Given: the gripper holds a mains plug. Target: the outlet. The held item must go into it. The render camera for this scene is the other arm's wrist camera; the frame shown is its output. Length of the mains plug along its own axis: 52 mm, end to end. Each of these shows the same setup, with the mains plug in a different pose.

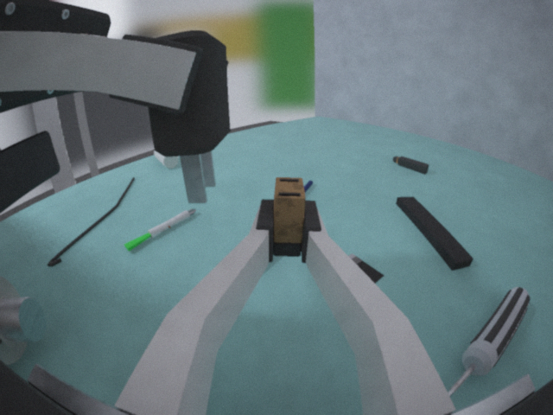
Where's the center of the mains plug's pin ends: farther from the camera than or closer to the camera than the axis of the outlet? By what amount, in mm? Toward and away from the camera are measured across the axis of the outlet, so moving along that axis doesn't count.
4.8 mm closer
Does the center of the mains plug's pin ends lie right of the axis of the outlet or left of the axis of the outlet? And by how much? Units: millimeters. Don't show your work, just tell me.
31.5 mm left
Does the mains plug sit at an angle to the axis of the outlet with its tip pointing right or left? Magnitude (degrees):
2 degrees right
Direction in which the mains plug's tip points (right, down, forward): [0.01, 0.87, 0.49]

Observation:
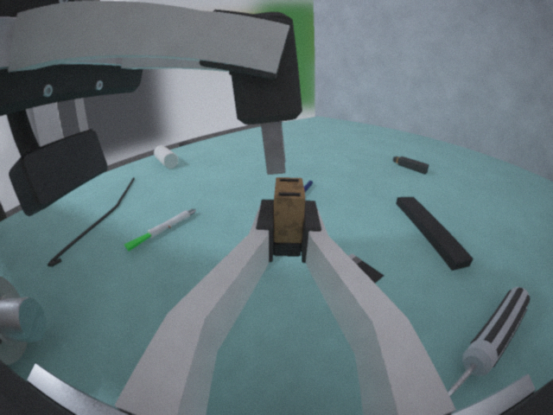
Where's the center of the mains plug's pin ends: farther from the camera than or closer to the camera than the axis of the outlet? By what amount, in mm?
0.2 mm closer
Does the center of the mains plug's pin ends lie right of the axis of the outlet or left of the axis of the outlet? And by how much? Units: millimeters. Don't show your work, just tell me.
4.7 mm left
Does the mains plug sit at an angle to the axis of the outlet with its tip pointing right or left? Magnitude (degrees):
7 degrees right
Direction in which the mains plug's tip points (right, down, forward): [0.10, 0.89, 0.45]

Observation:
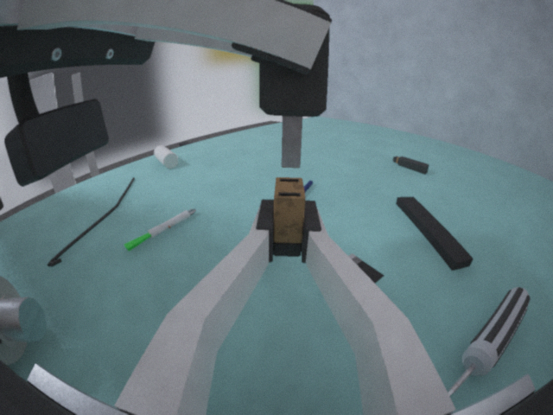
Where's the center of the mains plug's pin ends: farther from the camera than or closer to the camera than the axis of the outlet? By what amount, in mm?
0.0 mm
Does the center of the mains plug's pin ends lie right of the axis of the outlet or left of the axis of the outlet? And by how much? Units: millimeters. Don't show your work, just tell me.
0.0 mm
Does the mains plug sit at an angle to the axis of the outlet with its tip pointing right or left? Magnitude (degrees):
0 degrees
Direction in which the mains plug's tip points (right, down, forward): [-0.01, 0.87, 0.50]

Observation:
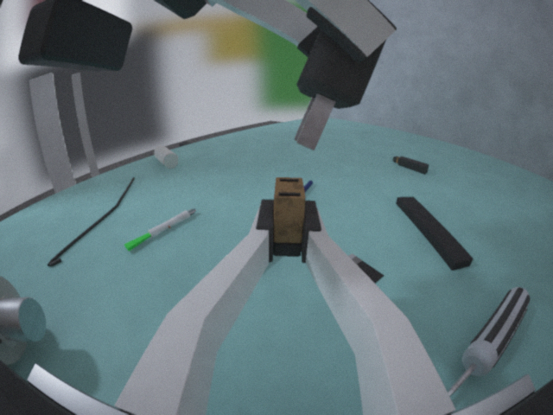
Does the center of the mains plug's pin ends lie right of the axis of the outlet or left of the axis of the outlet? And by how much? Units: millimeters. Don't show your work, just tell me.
4.2 mm right
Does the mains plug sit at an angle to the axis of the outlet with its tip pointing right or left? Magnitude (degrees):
20 degrees left
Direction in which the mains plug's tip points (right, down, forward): [-0.37, 0.86, 0.34]

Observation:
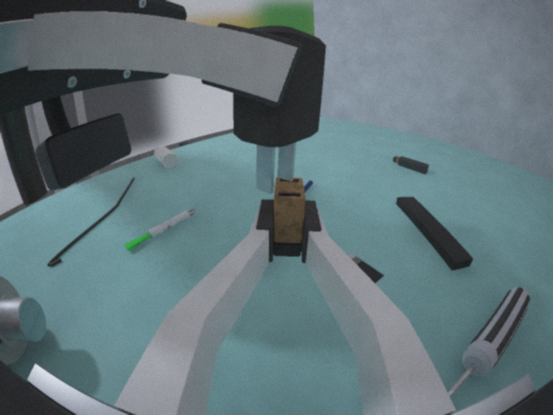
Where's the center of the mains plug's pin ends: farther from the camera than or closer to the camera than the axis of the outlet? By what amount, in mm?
3.1 mm closer
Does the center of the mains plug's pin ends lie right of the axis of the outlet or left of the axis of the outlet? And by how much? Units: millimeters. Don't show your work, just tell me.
5.2 mm left
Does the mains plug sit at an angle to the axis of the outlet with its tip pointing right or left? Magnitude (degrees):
2 degrees left
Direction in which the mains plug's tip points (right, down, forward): [-0.05, 0.85, 0.53]

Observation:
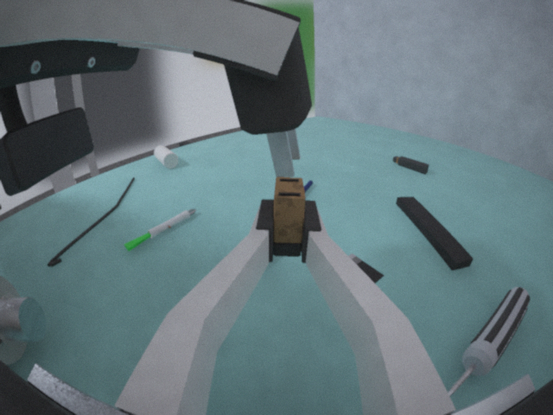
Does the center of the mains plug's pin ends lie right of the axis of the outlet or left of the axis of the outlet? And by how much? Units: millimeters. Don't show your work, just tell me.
0.4 mm left
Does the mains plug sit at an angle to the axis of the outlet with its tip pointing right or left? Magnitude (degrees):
11 degrees right
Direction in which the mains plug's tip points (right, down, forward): [0.19, 0.79, 0.59]

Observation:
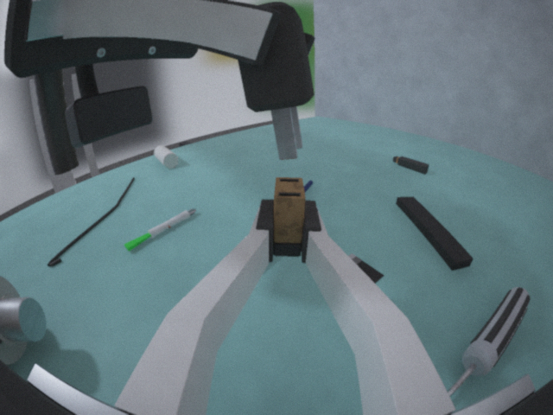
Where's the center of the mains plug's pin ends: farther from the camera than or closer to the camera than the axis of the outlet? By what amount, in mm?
3.3 mm farther
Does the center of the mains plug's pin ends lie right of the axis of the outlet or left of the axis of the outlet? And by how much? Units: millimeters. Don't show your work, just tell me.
0.5 mm right
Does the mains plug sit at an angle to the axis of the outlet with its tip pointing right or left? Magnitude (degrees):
10 degrees right
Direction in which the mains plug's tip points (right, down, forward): [0.17, 0.87, 0.47]

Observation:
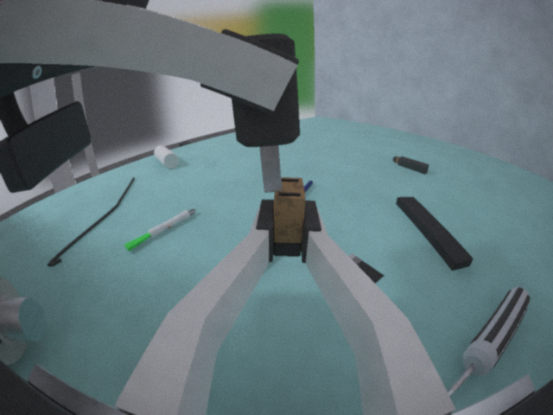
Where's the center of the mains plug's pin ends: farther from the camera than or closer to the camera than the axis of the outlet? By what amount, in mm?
0.6 mm farther
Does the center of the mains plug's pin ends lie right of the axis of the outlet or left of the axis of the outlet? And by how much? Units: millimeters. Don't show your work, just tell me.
6.2 mm left
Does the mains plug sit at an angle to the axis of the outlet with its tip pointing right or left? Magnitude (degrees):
5 degrees right
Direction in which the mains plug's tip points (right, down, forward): [0.07, 0.87, 0.49]
